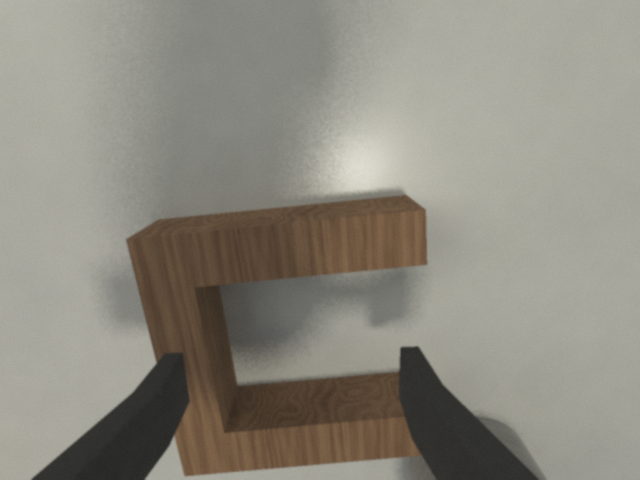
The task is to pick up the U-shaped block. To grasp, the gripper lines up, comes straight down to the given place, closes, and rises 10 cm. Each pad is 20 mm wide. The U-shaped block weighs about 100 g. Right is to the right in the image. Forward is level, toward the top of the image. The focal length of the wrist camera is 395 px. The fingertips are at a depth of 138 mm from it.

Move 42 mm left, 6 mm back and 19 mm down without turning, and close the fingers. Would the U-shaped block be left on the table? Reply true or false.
false

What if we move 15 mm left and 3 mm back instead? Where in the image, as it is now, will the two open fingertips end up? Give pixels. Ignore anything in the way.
(143, 386) and (355, 380)

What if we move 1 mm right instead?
(190, 378) and (402, 372)

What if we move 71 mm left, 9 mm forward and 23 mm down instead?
(22, 324) and (210, 319)

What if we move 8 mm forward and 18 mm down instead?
(199, 332) and (391, 327)

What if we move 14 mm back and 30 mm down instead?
(211, 363) and (383, 358)
